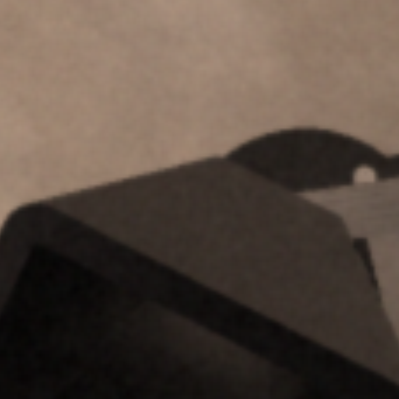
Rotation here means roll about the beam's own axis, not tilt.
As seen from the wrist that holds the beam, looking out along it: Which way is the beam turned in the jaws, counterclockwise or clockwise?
clockwise
